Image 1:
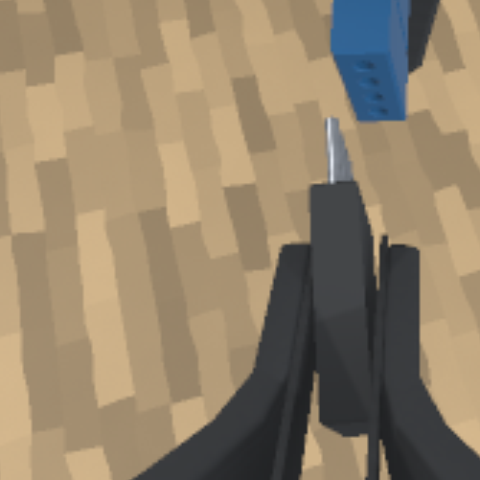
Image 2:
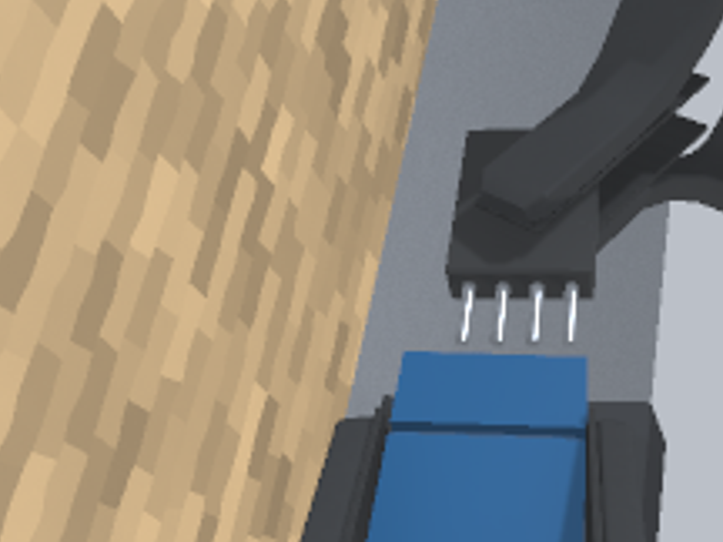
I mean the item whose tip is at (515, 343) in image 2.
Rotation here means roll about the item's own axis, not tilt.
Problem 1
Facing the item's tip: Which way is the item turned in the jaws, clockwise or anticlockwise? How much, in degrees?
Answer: clockwise, 3.6°
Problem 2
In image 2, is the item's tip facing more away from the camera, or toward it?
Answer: toward
